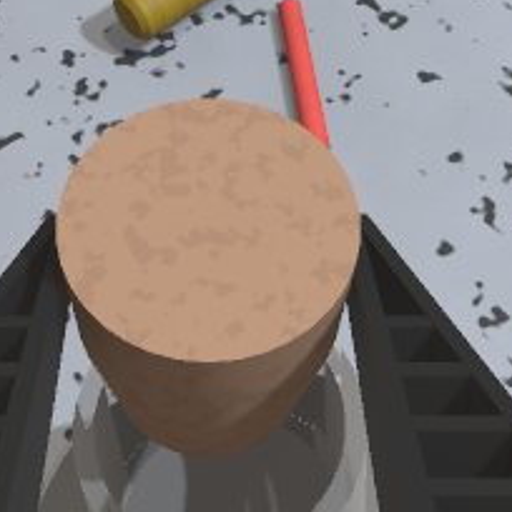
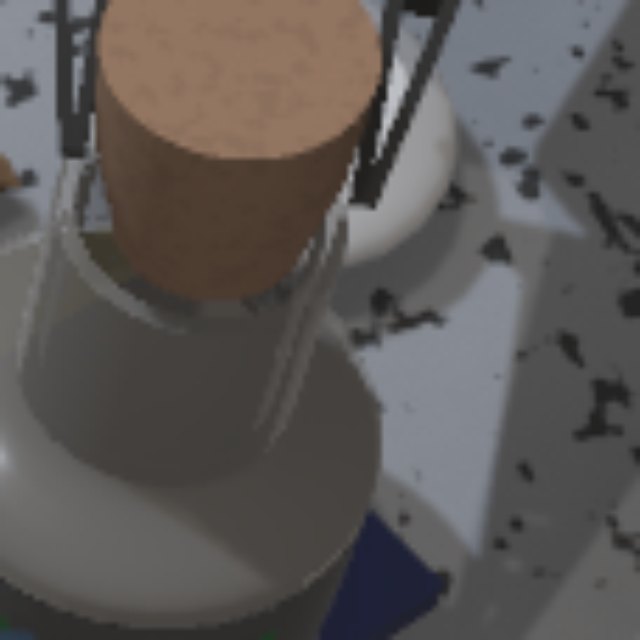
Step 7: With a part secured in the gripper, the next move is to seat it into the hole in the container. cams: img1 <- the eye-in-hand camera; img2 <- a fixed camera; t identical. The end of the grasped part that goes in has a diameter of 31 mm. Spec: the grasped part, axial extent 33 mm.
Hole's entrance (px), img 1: (218, 420)
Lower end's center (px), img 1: (208, 362)
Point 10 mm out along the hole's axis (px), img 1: (213, 383)
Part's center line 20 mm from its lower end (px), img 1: (208, 279)
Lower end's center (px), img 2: (209, 223)
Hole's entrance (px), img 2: (200, 215)
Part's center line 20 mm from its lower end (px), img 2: (227, 119)
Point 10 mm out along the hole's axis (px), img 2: (214, 166)
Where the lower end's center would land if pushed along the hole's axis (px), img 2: (201, 248)
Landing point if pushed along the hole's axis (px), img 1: (211, 382)
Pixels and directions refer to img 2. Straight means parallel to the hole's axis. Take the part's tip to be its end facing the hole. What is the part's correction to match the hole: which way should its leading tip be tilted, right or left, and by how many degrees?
Left, 4.0 degrees
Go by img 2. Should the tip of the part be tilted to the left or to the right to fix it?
The tip should be tilted to the left.
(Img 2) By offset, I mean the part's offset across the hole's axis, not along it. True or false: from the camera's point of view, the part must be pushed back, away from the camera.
True
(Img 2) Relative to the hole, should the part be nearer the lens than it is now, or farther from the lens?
Farther
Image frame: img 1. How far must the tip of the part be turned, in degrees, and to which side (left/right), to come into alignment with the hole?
3.9 degrees, right
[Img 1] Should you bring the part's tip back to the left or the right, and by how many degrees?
The right, 3.9°
